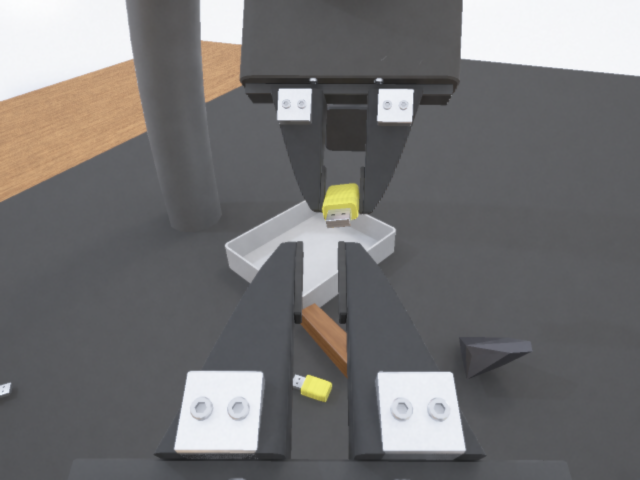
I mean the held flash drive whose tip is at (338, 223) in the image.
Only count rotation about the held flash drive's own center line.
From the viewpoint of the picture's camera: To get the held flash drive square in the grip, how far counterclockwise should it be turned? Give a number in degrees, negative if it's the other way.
-9
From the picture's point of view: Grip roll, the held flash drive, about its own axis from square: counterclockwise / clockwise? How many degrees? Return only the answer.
counterclockwise, 9 deg
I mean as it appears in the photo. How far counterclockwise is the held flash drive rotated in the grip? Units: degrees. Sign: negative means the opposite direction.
9
